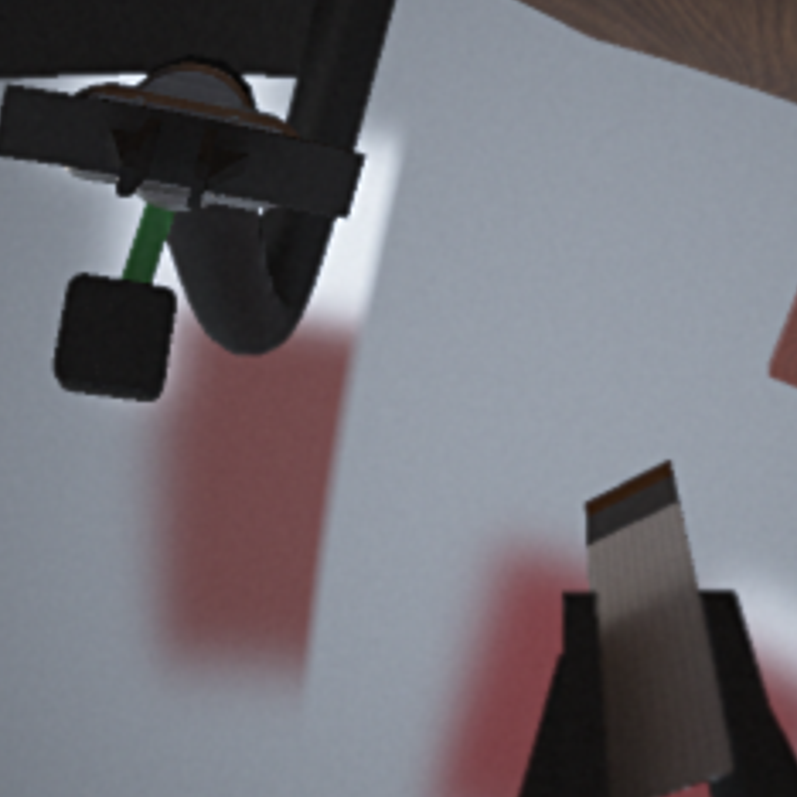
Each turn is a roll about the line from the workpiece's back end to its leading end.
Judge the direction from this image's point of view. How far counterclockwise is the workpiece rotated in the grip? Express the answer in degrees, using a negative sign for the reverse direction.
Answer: 32

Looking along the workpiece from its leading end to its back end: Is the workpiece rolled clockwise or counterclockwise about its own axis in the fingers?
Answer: Clockwise

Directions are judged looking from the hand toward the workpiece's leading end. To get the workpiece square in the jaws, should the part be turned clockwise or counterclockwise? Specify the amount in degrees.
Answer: Clockwise, 32 degrees
